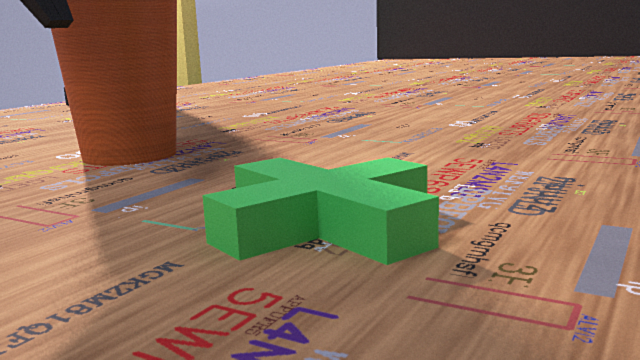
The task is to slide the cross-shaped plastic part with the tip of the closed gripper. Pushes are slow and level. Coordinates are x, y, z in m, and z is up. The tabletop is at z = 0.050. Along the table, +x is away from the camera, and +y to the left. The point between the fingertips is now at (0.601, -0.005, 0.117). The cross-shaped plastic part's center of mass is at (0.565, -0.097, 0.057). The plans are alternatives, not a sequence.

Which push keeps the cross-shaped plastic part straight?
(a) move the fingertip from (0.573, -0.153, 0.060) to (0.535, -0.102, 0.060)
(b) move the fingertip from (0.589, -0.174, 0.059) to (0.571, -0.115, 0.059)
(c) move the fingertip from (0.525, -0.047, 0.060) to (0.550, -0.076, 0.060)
(c)

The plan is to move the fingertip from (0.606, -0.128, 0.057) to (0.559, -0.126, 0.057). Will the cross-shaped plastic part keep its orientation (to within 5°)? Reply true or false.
false

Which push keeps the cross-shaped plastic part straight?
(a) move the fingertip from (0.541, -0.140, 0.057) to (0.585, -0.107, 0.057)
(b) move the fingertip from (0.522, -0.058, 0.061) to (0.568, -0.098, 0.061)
(b)

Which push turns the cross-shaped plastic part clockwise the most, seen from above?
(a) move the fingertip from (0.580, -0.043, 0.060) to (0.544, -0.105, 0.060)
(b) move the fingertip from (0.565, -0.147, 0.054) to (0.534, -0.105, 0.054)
(b)
